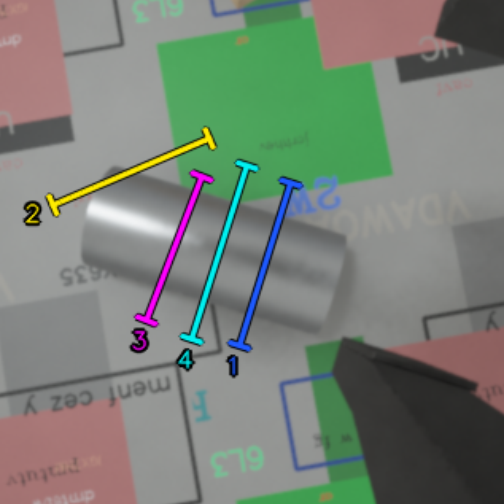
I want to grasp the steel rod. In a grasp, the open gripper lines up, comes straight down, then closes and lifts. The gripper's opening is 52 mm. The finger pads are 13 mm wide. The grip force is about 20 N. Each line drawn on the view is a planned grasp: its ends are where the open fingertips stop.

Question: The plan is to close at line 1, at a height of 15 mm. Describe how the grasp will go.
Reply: It's held firmly, and lifts cleanly.
